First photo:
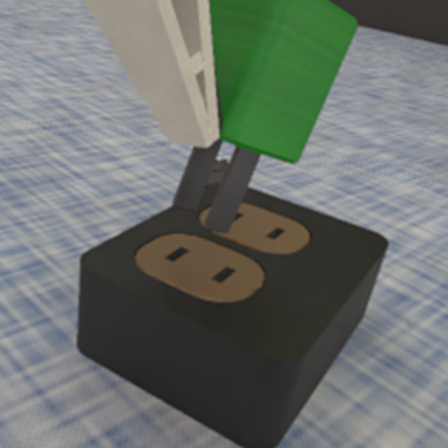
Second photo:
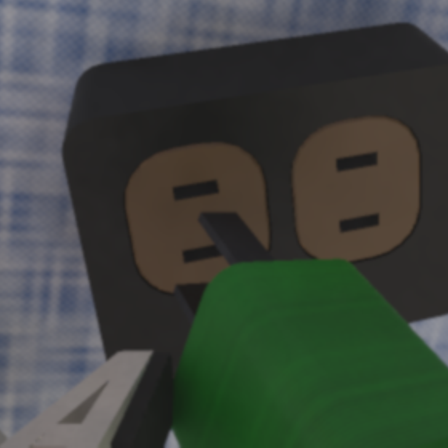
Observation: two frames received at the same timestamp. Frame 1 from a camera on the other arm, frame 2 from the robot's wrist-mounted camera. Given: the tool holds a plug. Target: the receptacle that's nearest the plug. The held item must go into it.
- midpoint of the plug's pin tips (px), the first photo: (198, 219)
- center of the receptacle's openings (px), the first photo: (200, 264)
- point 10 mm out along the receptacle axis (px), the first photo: (206, 225)
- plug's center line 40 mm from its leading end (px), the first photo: (270, 40)
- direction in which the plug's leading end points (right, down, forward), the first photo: [-0.36, 0.90, 0.26]
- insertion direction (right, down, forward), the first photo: [-0.12, 0.87, 0.49]
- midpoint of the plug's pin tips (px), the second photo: (203, 250)
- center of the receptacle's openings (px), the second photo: (200, 222)
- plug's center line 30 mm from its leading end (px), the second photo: (304, 397)
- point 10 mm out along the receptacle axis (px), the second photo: (205, 258)
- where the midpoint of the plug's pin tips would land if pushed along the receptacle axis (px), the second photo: (198, 212)
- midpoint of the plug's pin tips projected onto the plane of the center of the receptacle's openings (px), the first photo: (192, 261)

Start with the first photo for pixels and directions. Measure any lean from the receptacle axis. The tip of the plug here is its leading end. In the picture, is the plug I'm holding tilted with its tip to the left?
Yes

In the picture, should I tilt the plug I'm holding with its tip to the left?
No

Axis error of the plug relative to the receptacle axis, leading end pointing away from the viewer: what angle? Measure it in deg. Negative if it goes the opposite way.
-14

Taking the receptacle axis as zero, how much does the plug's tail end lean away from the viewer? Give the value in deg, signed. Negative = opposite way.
+14

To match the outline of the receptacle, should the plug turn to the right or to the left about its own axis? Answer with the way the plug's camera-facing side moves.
right

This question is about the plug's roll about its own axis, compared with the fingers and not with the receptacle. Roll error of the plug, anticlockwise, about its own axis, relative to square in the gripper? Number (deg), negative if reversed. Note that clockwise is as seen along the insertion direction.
-28

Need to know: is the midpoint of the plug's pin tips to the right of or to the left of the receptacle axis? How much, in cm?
left, 0.19 cm

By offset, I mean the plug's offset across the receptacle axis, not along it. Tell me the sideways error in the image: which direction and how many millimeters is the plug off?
Left, 1.9 mm

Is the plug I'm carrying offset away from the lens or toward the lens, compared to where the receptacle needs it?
It's offset away from the lens.

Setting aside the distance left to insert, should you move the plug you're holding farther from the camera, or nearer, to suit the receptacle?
Nearer

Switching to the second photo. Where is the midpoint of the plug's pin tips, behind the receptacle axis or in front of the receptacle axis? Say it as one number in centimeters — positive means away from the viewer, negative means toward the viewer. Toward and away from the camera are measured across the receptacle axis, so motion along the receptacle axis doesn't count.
-0.21

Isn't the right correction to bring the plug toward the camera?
No
